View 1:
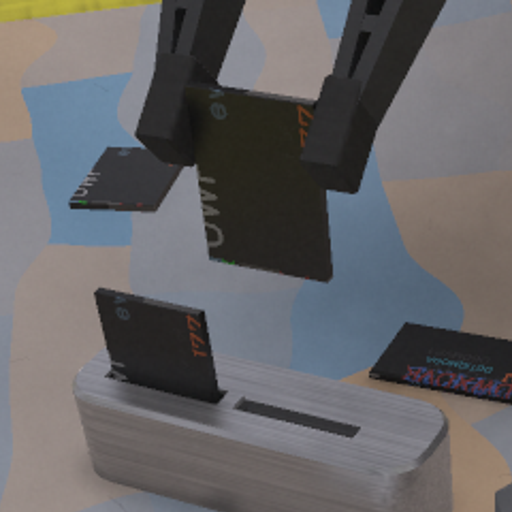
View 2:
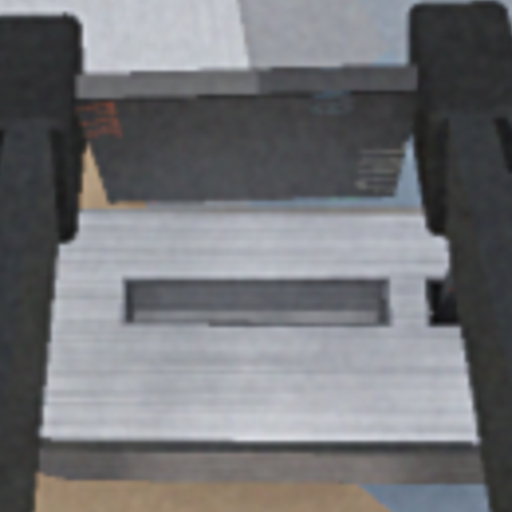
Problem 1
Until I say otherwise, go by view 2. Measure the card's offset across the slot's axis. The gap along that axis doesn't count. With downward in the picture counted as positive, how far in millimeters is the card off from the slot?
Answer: -2.0 mm
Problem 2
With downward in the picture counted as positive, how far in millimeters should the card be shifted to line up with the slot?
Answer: +2.0 mm
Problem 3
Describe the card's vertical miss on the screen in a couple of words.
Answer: Too far up
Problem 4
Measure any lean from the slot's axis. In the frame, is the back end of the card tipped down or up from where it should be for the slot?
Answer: down
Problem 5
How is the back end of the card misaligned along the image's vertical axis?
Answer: Tilted down
